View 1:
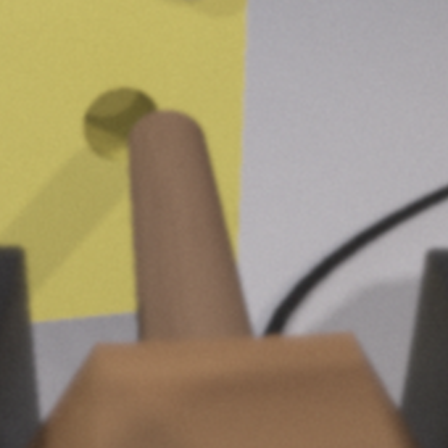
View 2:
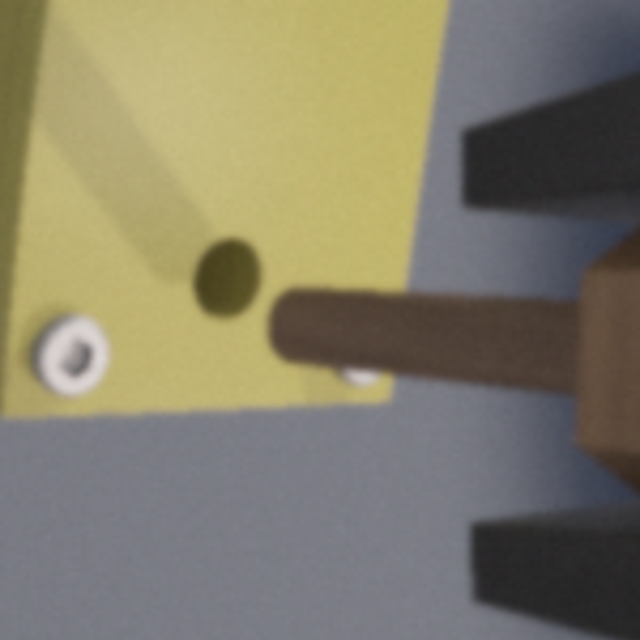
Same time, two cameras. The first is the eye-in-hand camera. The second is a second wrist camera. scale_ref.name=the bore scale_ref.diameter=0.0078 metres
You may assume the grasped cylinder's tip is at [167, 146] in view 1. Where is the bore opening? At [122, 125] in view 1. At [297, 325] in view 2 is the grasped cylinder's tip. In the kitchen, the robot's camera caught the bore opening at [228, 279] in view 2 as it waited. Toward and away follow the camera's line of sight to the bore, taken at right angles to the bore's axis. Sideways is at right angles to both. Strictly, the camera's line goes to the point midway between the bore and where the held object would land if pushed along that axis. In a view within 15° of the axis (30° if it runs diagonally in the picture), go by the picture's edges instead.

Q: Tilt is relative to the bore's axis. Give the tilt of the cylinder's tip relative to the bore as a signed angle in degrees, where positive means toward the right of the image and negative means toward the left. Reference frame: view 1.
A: +8°

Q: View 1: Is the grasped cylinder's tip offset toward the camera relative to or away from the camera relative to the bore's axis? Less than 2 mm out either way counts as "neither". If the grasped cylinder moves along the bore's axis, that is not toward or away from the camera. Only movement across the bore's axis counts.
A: neither

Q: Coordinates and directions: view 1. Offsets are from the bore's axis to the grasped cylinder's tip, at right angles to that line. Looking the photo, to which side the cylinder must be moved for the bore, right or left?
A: Left

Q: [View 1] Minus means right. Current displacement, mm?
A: -3 mm

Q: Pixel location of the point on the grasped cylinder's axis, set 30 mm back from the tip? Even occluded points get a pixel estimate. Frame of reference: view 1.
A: [198, 356]

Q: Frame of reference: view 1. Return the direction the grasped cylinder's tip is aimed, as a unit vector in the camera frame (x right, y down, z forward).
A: [-0.08, -0.34, 0.94]

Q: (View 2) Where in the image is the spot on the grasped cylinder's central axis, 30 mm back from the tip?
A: [550, 345]

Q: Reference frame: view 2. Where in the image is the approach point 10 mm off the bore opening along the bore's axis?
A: [293, 299]

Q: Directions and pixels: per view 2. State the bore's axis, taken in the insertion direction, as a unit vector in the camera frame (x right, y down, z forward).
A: [-0.76, -0.22, 0.62]

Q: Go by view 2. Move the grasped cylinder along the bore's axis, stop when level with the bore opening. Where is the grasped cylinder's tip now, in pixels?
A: [238, 305]

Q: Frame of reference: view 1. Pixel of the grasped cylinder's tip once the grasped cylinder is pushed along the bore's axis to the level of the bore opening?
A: [147, 108]

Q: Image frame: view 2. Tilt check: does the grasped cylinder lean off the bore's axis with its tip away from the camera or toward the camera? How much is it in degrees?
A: Away, 2 degrees

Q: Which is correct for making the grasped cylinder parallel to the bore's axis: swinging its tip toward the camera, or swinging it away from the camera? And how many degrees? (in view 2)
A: Toward, 2 degrees
